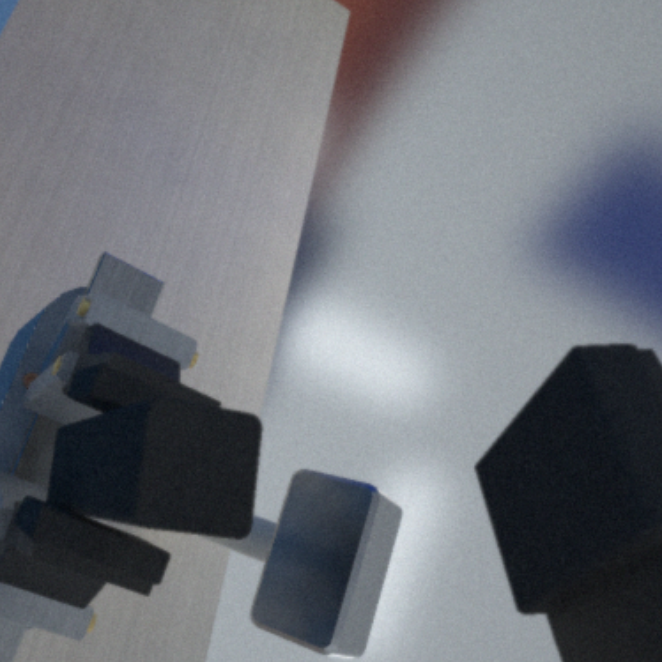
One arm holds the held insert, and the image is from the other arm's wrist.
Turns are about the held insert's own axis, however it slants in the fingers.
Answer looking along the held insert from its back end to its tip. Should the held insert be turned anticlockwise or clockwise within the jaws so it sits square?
Anticlockwise

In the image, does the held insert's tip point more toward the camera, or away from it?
Toward
